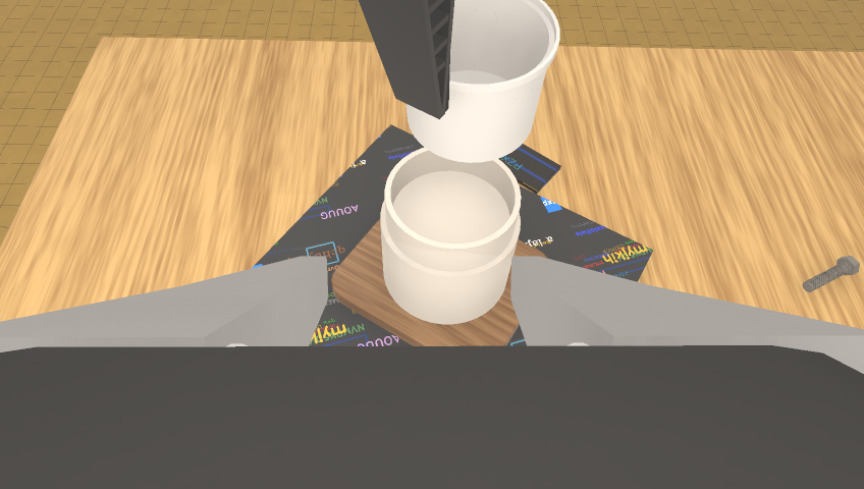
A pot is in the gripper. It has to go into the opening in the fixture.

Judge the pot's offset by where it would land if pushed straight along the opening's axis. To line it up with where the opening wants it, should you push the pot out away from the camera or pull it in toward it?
Pull in
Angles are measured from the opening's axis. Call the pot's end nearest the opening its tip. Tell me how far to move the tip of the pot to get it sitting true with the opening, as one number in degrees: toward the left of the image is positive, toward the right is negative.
2°
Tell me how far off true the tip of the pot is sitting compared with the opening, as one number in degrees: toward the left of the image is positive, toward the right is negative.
-2°
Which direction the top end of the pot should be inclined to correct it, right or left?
It should be inclined to the right.
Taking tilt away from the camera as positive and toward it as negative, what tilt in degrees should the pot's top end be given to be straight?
+3°
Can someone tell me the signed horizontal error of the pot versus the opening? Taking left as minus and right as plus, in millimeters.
+3 mm
